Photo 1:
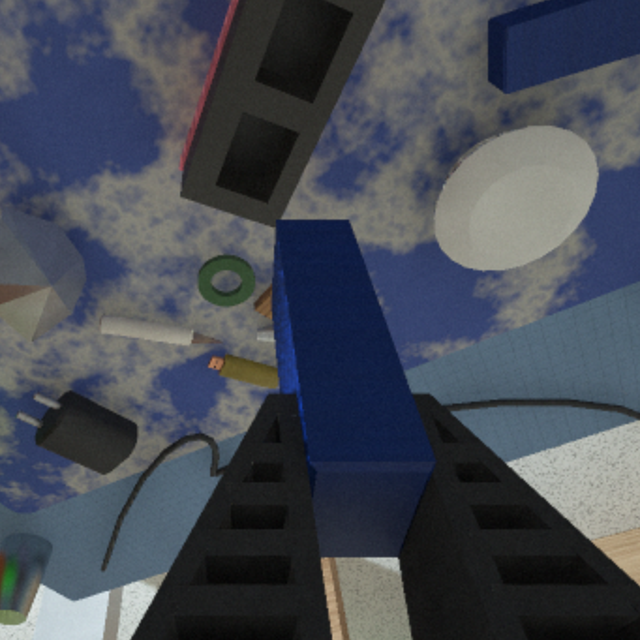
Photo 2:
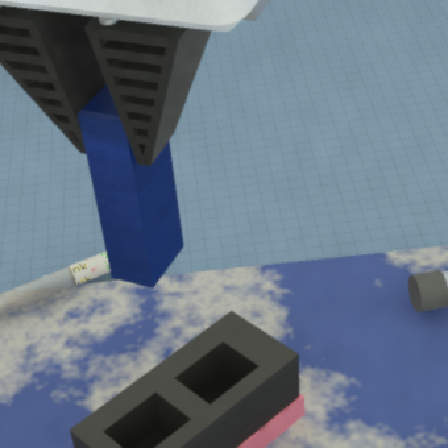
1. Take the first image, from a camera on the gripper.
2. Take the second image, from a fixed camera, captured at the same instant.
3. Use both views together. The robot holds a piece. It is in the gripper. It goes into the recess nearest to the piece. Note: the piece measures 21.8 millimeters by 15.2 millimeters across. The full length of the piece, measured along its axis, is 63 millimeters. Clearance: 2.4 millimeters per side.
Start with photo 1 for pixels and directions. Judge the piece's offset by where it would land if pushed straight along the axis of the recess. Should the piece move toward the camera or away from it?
away
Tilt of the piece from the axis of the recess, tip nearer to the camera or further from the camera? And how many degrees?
further, 0.9 deg
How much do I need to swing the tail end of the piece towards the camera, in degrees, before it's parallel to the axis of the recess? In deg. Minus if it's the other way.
-0.9
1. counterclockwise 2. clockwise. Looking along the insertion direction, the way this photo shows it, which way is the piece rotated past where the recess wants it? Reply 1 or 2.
1
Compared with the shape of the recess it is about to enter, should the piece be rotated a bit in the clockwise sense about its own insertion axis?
Yes
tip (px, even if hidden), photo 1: (307, 262)
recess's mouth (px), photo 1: (256, 160)
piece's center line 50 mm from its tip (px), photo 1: (344, 441)
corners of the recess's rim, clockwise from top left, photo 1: (242, 111), (299, 132), (267, 203), (214, 185)
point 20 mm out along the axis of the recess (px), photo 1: (259, 185)
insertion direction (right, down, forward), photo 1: [-0.02, -0.65, 0.76]
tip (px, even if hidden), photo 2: (148, 263)
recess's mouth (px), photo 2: (146, 425)
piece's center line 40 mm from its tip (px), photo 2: (131, 161)
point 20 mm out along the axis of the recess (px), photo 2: (140, 389)
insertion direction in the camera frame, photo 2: [0.13, 0.72, 0.68]
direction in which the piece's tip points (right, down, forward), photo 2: [0.14, 0.73, 0.66]
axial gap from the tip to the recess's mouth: 75.9 mm
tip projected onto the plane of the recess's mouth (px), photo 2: (171, 415)
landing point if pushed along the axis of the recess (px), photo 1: (276, 136)
